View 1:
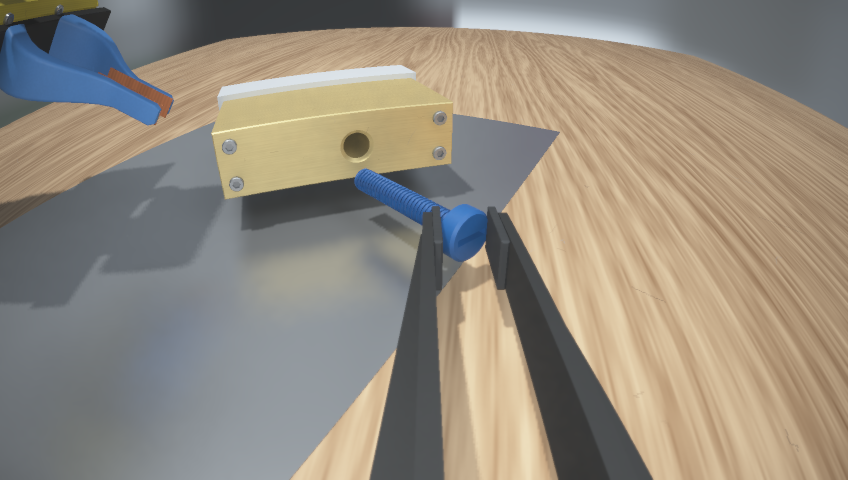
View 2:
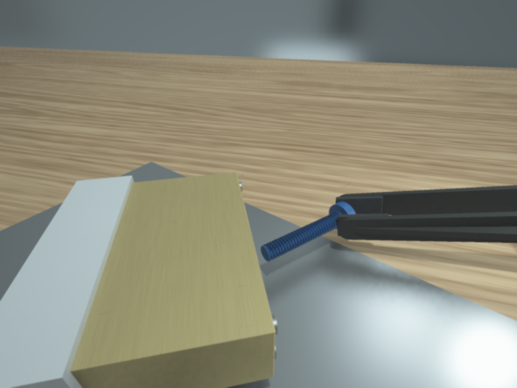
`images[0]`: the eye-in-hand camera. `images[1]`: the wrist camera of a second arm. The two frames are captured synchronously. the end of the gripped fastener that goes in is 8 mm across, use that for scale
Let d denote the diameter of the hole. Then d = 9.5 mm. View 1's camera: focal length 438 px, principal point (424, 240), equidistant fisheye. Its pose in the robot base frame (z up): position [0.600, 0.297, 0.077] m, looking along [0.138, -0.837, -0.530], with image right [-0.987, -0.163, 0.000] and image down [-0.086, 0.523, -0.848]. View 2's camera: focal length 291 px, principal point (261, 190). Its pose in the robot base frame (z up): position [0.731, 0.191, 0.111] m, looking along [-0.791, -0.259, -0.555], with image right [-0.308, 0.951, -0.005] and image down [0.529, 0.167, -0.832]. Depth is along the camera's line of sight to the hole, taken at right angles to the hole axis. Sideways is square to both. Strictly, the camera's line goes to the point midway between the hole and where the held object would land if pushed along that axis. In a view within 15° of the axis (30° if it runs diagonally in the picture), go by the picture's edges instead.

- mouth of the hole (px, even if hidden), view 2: (248, 240)
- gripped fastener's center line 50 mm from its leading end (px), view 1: (468, 235)
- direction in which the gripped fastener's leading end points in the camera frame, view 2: [-0.84, 0.30, -0.44]
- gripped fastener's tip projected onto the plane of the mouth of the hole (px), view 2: (249, 256)

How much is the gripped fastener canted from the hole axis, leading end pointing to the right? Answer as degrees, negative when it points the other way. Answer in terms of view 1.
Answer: -19

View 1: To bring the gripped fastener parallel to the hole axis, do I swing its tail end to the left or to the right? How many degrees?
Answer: left, 19°
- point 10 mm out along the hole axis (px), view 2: (271, 236)
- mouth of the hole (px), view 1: (357, 146)
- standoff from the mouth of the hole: 7.1 mm
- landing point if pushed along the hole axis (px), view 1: (359, 171)

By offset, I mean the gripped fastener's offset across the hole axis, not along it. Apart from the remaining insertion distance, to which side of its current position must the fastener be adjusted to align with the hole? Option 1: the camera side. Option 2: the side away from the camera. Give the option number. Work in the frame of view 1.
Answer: 1

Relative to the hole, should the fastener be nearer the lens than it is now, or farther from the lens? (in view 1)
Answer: Nearer
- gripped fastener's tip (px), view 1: (363, 178)
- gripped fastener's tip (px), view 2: (264, 253)
